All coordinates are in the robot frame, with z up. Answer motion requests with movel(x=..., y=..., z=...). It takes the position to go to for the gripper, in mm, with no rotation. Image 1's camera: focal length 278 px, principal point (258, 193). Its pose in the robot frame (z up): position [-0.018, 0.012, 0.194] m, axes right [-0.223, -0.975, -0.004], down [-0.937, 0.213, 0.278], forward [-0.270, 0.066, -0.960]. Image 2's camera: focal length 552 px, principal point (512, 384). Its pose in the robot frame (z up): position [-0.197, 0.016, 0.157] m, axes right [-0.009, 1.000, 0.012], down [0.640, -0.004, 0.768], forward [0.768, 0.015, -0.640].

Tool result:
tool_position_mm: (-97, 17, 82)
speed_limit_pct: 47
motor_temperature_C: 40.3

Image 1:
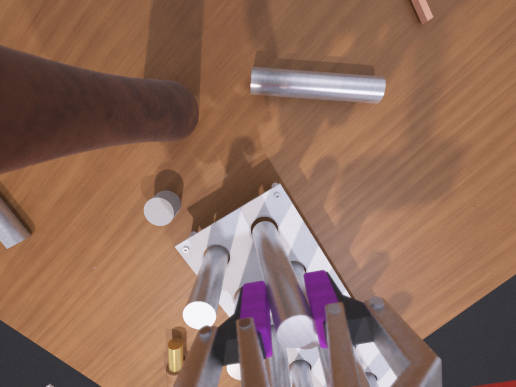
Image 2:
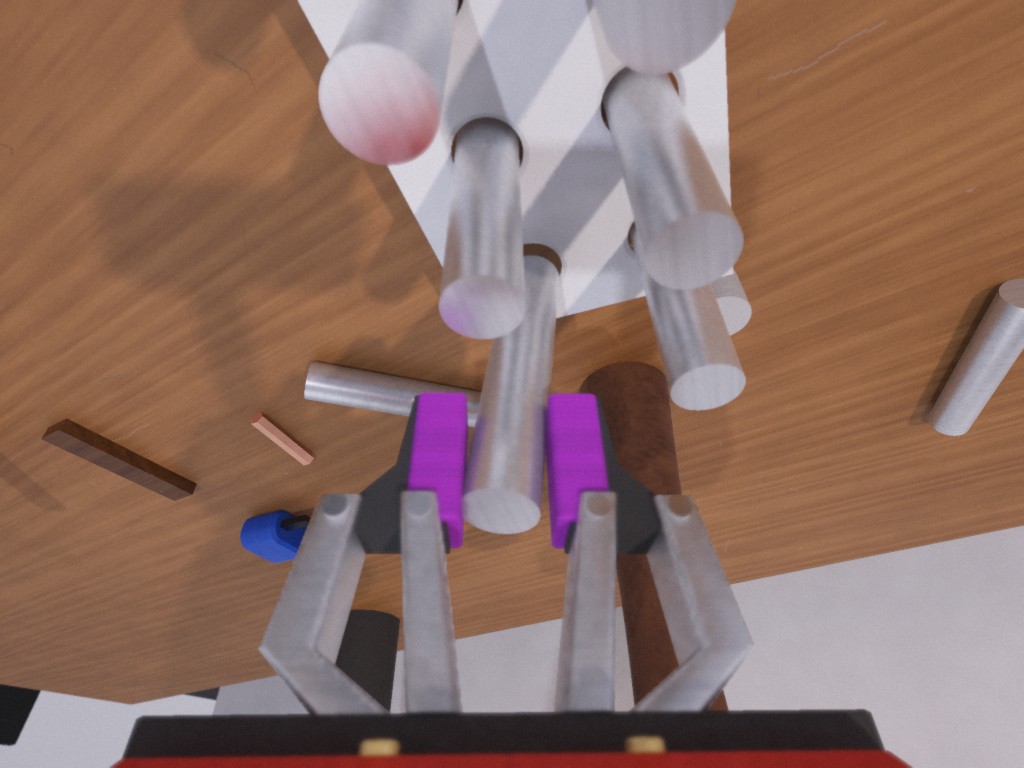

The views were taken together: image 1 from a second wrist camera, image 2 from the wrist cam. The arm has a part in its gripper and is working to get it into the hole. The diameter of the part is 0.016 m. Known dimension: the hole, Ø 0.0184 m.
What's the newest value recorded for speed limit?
47%

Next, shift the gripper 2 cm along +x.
movel(x=-77, y=17, z=82)
